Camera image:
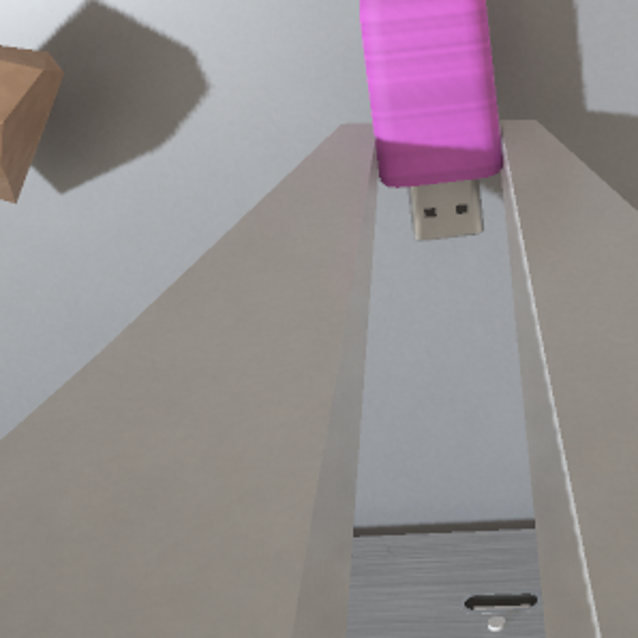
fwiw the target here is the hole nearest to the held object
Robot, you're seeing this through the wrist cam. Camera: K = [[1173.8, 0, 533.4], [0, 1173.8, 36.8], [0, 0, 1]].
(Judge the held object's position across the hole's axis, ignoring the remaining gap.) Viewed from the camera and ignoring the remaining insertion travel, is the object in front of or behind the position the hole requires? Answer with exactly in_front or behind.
behind
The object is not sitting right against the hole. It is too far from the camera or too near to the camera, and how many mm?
Too far from the camera, by 5.5 mm.
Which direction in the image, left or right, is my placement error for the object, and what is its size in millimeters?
Left, 1.1 mm
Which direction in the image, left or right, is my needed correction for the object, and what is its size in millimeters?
Right, 1.1 mm
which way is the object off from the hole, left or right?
left
